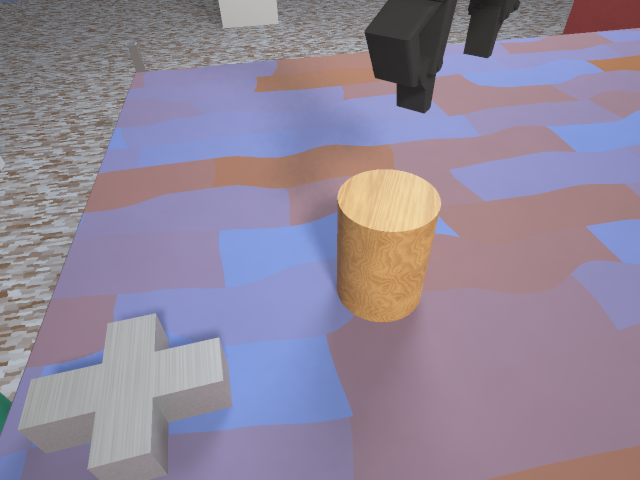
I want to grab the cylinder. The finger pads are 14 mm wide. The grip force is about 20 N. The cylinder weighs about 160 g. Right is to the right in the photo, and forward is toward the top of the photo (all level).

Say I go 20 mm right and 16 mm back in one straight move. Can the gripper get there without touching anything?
Yes
